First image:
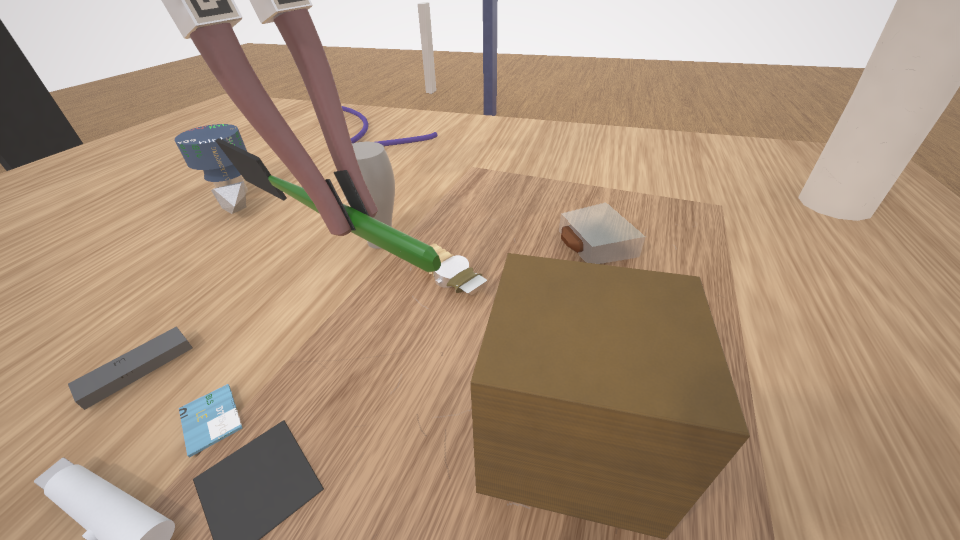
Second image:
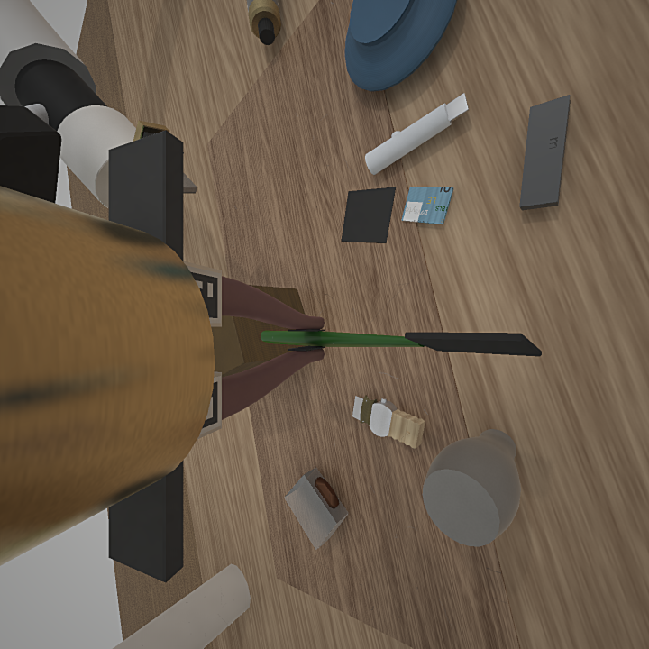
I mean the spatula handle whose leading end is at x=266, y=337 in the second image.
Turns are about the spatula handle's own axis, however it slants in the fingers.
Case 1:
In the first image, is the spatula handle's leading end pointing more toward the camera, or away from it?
toward

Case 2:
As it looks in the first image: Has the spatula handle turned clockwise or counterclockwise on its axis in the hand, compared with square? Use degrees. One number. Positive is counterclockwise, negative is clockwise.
+13

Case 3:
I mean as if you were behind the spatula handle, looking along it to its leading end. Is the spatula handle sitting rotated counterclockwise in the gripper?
no

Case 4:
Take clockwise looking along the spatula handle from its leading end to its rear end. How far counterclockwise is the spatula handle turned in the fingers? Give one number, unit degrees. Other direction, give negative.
+13

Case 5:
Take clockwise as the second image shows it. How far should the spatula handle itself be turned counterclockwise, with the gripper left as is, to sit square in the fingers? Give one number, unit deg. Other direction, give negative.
+13
